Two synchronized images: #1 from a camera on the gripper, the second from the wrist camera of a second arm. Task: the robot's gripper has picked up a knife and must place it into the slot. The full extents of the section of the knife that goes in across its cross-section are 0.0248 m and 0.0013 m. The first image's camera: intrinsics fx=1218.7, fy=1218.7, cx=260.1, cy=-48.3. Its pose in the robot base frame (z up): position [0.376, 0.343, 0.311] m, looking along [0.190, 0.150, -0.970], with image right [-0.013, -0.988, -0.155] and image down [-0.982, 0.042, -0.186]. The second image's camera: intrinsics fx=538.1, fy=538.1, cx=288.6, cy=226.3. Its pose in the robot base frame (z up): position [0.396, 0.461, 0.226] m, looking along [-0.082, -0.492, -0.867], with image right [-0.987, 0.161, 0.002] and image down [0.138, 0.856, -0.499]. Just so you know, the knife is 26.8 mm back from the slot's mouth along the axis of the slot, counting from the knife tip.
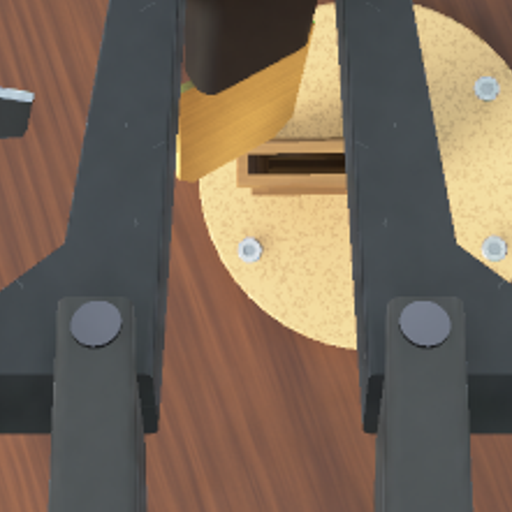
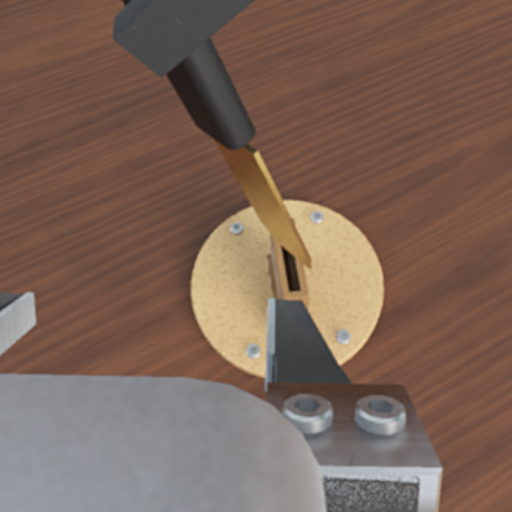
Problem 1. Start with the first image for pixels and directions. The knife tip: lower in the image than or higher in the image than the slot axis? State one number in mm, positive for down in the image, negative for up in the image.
-0.6

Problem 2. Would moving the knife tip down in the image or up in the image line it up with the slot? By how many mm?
down, 0.6 mm

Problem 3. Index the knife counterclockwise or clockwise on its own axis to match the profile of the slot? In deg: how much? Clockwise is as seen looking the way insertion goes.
clockwise, 31°

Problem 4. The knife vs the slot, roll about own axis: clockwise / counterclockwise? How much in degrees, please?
counterclockwise, 31°

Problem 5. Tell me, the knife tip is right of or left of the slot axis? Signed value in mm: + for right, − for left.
-12.4

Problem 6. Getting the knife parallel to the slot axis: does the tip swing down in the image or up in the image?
up

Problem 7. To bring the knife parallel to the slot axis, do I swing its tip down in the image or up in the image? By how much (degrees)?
up, 17°

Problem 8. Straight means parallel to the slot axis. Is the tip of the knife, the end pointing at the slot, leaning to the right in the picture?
No
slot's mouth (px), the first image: (312, 163)
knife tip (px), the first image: (233, 158)
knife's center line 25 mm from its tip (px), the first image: (239, 113)
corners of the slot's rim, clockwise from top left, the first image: (247, 153), (377, 151), (378, 173), (248, 175)
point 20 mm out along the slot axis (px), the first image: (301, 161)
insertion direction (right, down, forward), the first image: [0.15, 0.19, 0.97]
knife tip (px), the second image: (292, 253)
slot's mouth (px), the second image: (288, 256)
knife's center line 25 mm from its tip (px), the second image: (265, 203)
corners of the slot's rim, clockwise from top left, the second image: (277, 225), (288, 223), (301, 290), (288, 292)
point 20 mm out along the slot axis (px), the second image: (288, 230)
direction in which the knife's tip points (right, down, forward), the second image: [0.31, 0.61, 0.73]
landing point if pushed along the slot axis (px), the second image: (292, 287)
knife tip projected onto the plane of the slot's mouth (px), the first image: (255, 160)

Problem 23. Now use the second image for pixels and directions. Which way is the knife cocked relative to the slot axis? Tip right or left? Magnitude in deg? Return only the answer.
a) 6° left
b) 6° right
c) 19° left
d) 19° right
d

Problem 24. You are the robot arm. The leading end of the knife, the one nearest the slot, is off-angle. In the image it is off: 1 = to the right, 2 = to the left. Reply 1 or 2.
1
